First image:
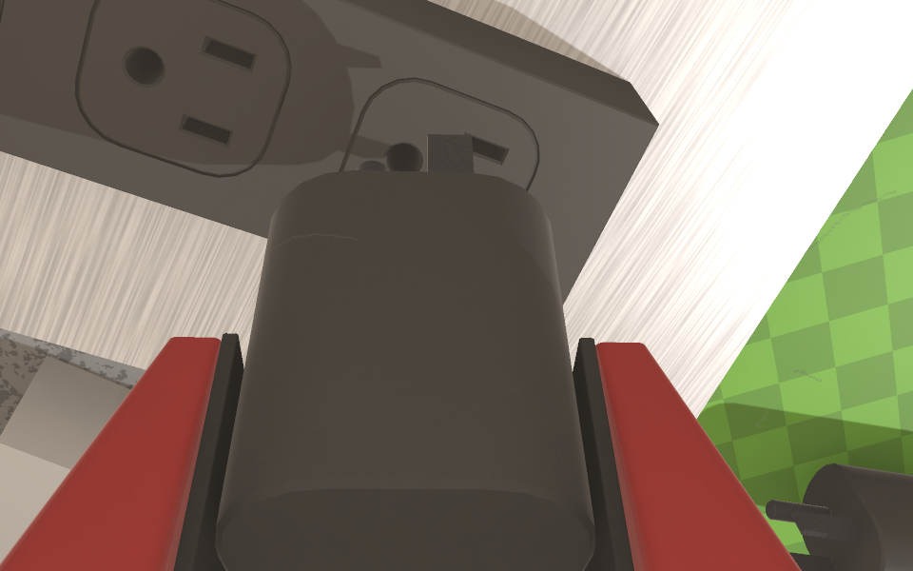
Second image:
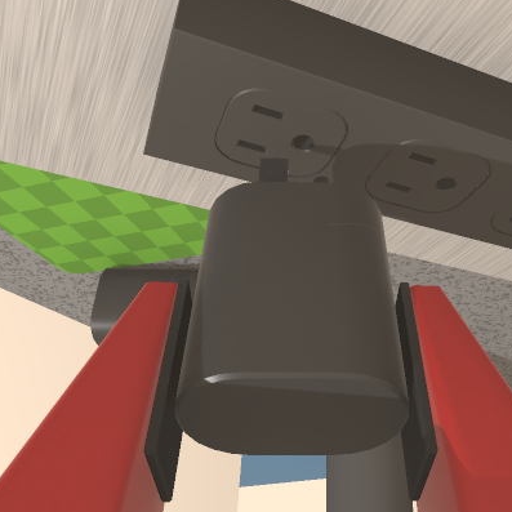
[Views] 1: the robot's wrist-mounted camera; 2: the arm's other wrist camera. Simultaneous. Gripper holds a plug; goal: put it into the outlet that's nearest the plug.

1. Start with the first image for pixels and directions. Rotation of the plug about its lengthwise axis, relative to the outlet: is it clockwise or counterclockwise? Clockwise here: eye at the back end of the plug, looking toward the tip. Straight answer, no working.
Counterclockwise

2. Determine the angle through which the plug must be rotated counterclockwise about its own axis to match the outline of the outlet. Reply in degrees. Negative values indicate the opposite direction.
-20.4

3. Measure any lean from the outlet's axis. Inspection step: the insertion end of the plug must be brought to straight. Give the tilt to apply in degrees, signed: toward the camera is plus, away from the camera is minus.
-14.5°

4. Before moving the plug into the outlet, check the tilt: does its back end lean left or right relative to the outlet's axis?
Left

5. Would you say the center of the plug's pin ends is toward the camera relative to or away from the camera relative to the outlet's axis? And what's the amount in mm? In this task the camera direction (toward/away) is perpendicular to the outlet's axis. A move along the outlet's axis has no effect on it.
Toward, 4.6 mm

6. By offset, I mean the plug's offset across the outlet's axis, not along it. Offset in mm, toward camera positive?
4.6 mm
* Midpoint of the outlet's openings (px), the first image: (437, 173)
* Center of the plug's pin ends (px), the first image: (412, 172)
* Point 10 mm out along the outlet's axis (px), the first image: (440, 199)
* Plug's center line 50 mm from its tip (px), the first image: (408, 453)
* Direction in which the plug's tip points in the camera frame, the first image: [-0.02, -0.70, 0.72]
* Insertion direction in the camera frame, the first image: [-0.05, -0.49, 0.87]
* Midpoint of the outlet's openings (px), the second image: (280, 137)
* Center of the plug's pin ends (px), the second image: (296, 182)
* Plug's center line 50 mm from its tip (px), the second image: (293, 356)
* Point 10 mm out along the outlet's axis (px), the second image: (278, 169)
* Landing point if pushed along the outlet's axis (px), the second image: (297, 149)
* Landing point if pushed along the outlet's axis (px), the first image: (411, 147)

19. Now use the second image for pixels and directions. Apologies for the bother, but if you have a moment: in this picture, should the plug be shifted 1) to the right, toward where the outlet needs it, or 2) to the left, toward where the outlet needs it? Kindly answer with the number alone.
2

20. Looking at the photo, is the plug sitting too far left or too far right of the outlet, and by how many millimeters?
Too far right, 4.3 mm
